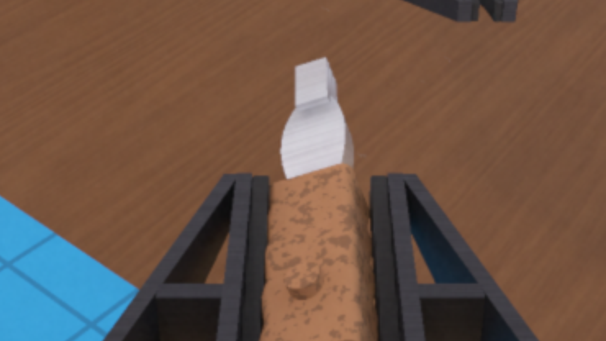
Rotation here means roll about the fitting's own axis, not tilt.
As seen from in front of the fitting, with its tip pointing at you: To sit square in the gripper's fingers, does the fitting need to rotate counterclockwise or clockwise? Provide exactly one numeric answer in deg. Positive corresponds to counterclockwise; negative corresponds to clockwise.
19
